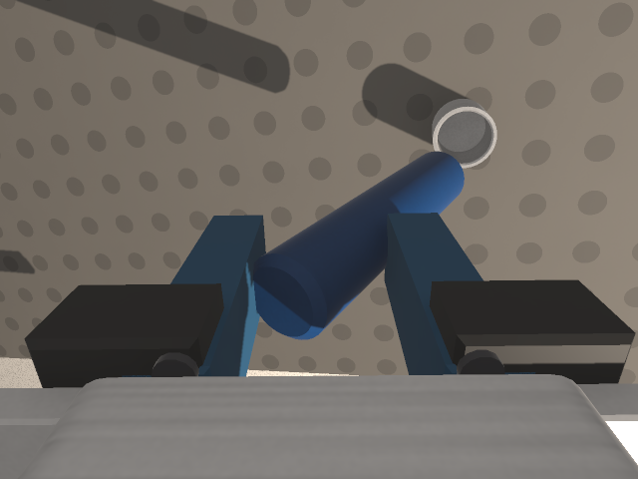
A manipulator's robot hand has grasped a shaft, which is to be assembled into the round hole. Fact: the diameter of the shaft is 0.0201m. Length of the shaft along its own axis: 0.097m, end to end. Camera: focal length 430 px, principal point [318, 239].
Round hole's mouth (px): [464, 138]
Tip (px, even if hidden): [438, 176]
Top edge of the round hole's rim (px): [468, 111]
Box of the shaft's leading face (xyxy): [418, 155, 460, 197]
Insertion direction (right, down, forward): [0.22, -0.41, 0.88]
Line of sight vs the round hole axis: 12.8 deg
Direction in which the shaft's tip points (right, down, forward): [0.54, -0.37, 0.75]
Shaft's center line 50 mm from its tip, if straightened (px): [443, 229]
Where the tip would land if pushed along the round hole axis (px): [436, 157]
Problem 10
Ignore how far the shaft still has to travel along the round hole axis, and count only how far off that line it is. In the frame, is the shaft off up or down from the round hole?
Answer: down
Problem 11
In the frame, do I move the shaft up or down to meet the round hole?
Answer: up
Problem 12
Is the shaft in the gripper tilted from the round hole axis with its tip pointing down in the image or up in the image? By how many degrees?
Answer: Up, 1.1 deg
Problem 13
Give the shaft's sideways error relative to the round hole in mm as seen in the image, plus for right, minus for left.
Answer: -10.4 mm
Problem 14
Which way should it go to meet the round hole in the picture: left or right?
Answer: Right
